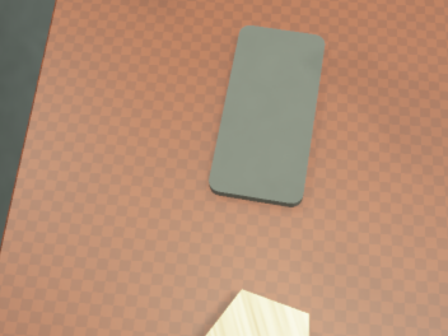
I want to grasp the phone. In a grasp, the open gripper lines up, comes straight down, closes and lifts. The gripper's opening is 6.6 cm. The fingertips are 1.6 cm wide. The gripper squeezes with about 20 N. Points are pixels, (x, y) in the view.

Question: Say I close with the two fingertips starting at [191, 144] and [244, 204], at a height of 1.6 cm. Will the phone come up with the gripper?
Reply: No
